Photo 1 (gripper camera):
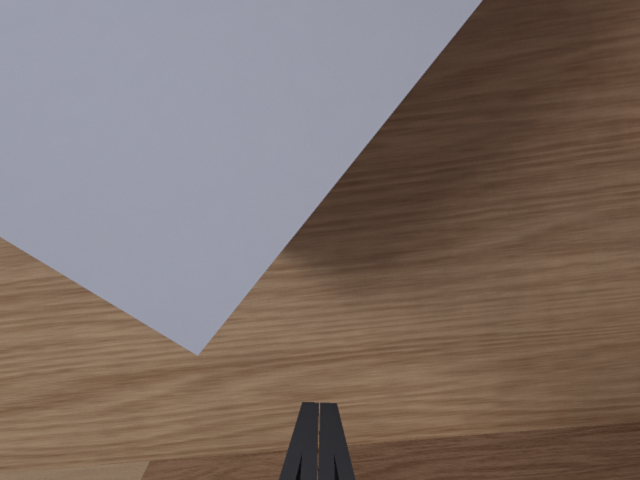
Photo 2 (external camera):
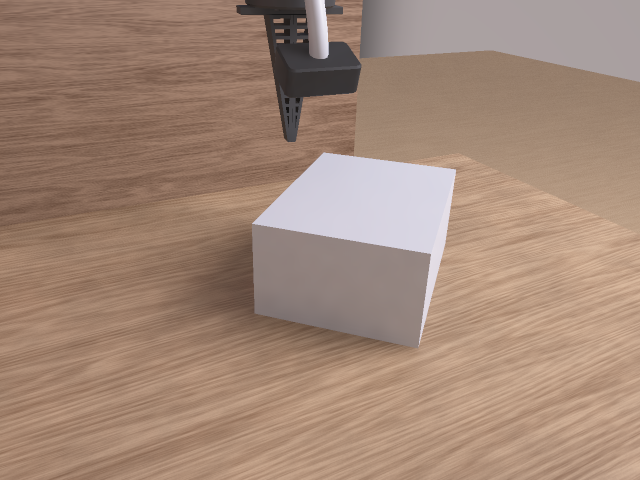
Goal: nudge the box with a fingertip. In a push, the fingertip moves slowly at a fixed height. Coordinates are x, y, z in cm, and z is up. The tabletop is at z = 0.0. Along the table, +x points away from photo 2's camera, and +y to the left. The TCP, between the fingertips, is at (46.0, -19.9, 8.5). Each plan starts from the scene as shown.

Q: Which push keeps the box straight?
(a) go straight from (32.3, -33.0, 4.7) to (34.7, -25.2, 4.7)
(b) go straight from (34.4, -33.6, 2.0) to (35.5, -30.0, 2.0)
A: (b)

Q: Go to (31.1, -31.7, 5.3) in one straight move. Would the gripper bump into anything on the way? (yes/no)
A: yes

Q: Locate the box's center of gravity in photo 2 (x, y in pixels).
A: (363, 235)

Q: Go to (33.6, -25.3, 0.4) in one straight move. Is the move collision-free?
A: No

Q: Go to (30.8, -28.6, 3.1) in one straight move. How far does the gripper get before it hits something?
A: About 4.0 cm

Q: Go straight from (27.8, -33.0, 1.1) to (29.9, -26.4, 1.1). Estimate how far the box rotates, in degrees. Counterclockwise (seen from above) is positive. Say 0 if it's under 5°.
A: -23

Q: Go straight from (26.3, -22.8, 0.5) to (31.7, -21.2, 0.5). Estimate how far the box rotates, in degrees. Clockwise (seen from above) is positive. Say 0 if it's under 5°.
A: 15

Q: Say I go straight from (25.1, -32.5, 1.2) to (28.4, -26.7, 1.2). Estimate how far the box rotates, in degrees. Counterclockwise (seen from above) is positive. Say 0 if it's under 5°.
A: -14

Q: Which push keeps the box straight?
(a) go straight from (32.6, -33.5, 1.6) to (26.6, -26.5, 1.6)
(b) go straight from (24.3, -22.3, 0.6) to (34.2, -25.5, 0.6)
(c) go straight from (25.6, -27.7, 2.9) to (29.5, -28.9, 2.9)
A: (b)
